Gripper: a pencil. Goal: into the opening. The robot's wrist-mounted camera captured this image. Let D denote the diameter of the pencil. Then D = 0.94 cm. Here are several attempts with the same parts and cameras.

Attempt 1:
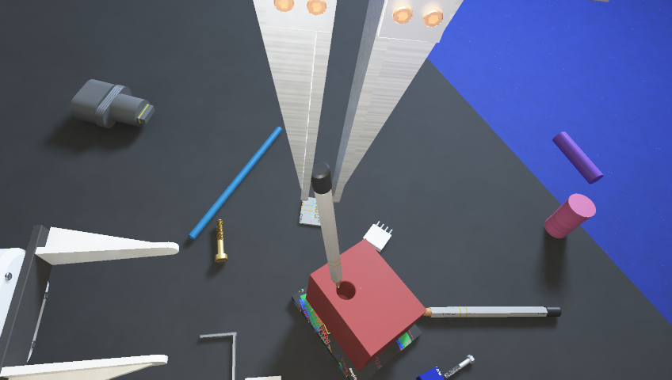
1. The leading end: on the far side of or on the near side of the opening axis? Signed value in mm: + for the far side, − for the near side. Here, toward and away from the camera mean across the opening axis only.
-4.3
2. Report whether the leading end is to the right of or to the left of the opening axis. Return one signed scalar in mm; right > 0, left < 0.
-6.1
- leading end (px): (338, 287)
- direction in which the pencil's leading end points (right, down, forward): [0.06, 0.55, 0.83]
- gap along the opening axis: 10.4 mm

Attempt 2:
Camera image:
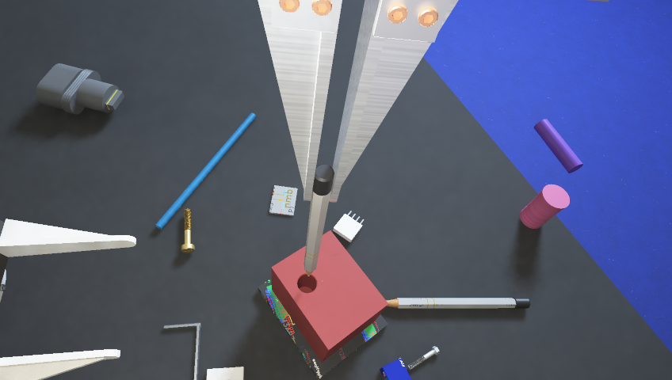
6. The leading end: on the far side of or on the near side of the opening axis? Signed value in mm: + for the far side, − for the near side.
3.7
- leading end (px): (308, 275)
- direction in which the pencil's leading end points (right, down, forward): [-0.10, 0.49, 0.86]
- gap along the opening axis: 6.9 mm
